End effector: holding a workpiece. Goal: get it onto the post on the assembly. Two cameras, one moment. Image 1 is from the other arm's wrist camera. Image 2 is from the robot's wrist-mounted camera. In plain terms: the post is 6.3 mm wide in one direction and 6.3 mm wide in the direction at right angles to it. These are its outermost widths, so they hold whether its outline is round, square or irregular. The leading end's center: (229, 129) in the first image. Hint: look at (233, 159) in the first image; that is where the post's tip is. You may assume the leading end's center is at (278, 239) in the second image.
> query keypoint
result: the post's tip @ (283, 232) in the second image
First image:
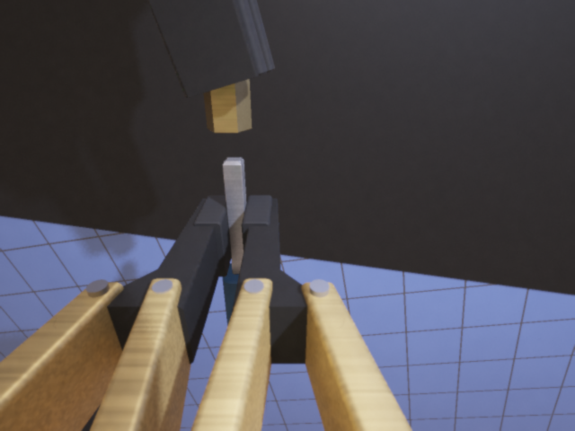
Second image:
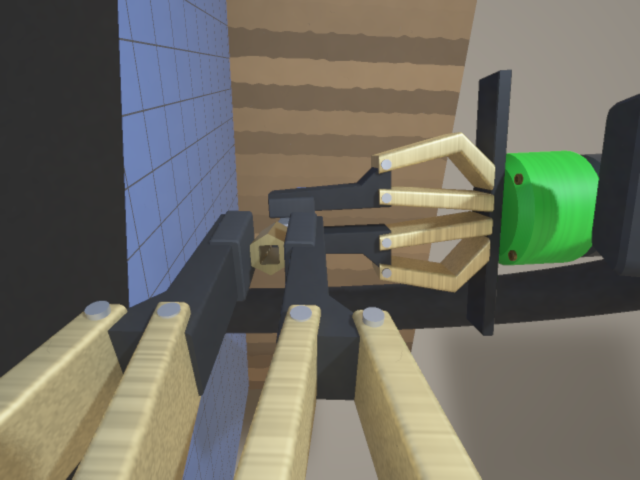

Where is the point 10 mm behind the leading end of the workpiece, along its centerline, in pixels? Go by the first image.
(227, 96)
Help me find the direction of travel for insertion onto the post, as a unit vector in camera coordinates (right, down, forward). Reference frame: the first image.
[0.00, 0.90, 0.44]
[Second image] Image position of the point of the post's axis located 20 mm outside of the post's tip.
(276, 243)
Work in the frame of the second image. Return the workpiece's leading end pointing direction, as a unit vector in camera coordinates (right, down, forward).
[0.02, -0.23, 0.97]
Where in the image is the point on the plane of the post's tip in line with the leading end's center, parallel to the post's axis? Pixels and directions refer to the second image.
(281, 233)
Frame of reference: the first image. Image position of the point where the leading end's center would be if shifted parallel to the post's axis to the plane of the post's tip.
(231, 158)
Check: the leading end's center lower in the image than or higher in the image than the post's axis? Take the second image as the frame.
lower
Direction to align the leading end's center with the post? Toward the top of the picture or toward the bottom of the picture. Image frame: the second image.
up
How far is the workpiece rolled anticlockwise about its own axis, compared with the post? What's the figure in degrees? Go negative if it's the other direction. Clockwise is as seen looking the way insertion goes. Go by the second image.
0.0
